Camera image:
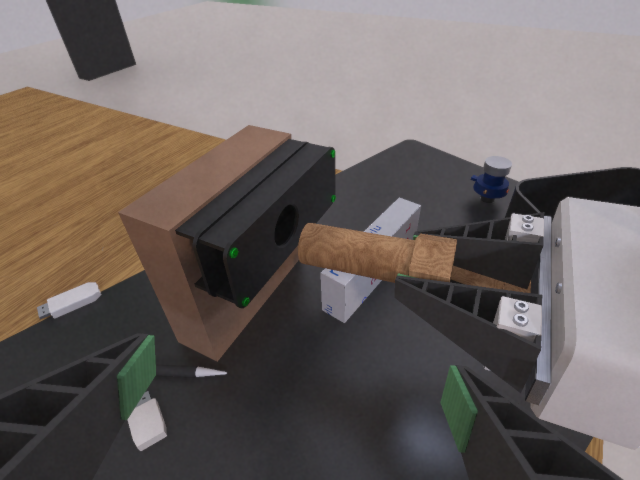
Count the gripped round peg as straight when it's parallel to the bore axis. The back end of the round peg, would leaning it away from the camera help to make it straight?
No
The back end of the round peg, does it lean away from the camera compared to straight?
Yes
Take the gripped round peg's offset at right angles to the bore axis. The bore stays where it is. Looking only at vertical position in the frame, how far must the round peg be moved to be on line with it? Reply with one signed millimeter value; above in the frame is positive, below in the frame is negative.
+7 mm
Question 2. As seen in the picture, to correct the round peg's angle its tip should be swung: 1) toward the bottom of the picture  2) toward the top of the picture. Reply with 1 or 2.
2
